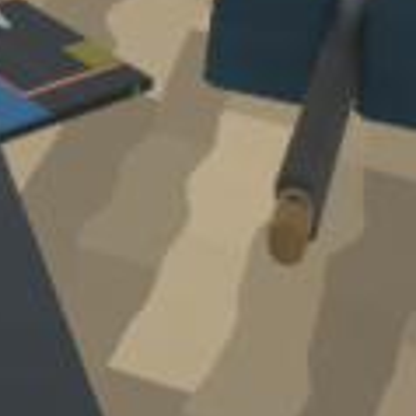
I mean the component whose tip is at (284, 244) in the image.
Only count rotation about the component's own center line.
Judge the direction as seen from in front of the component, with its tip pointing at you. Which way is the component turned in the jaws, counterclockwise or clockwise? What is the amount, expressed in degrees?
13° counterclockwise
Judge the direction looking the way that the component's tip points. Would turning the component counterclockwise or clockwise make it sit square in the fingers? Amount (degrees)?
13° counterclockwise
